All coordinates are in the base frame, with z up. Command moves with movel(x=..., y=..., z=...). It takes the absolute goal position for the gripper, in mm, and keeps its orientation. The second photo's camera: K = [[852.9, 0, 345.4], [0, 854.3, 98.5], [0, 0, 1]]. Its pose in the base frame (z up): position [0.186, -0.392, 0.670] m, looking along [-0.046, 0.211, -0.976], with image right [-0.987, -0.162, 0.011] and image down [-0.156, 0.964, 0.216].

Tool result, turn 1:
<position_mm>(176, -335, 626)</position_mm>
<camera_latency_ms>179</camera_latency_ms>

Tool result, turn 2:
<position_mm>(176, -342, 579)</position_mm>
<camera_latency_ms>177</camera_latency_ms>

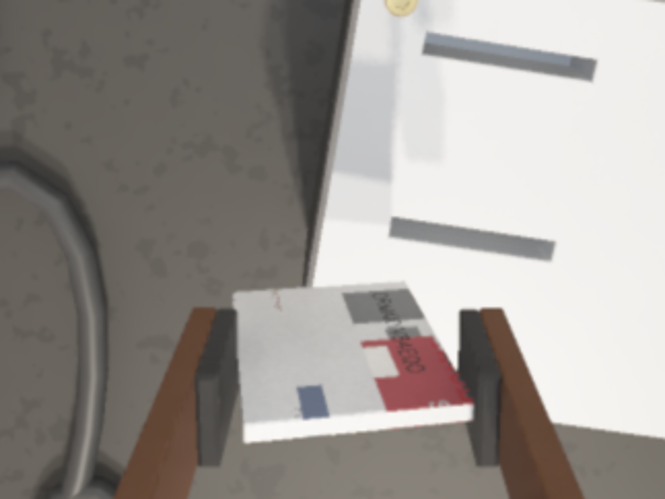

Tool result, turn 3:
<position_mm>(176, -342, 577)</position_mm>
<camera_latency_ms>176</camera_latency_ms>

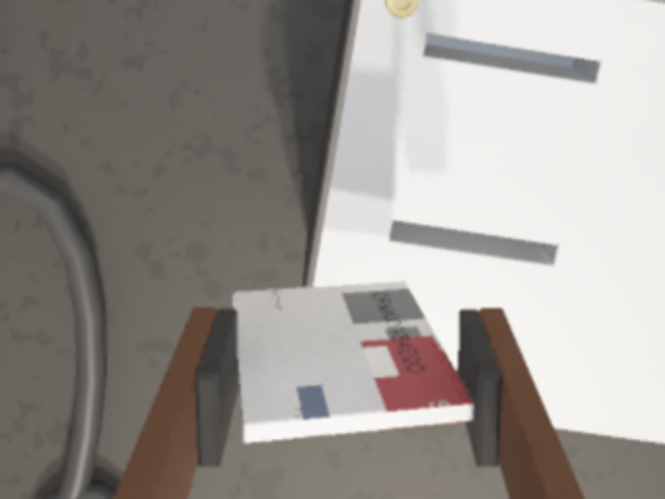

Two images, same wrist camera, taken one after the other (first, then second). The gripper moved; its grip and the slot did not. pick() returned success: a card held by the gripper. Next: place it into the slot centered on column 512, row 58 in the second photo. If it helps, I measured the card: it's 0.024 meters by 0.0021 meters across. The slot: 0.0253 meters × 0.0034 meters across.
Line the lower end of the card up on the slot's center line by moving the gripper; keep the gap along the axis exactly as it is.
movel(x=154, y=-377, z=577)
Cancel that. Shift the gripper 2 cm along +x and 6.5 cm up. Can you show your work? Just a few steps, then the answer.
Now at (176, -342, 577)
Move by (20, 0, 65)
x: 176 + 20 = 196
y: -342 + 0 = -342
z: 577 + 65 = 642
=> movel(x=196, y=-342, z=642)
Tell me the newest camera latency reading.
176 ms
